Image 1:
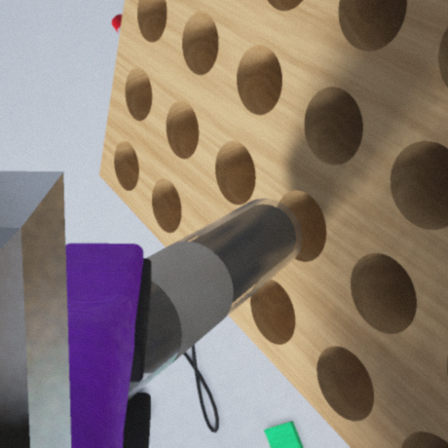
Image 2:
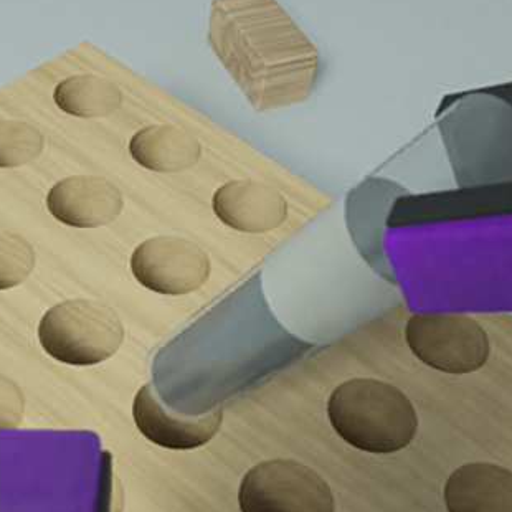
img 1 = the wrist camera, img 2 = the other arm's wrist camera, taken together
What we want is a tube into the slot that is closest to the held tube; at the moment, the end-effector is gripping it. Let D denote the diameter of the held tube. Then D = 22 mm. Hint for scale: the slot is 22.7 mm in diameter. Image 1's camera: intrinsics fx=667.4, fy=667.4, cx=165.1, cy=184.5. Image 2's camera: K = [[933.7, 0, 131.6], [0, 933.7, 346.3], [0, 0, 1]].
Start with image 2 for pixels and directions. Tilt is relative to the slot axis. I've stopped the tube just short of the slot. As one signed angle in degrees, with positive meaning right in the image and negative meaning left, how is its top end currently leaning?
26°

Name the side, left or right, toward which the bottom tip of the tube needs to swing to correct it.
right

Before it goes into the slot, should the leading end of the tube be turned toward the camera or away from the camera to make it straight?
toward

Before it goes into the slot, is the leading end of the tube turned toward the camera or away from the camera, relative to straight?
away
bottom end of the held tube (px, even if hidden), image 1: [268, 232]
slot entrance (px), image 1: [299, 226]
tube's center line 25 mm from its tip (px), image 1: [234, 256]
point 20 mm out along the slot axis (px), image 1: [250, 236]
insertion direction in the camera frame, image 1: [0.84, -0.12, 0.53]
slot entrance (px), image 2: [177, 410]
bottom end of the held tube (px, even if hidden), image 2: [182, 380]
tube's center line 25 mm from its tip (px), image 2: [239, 340]
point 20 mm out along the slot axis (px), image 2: [185, 363]
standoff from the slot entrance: 13.0 mm
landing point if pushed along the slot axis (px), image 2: [177, 410]
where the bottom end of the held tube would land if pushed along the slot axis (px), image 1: [299, 226]

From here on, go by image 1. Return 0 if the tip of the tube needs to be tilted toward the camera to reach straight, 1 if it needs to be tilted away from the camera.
0
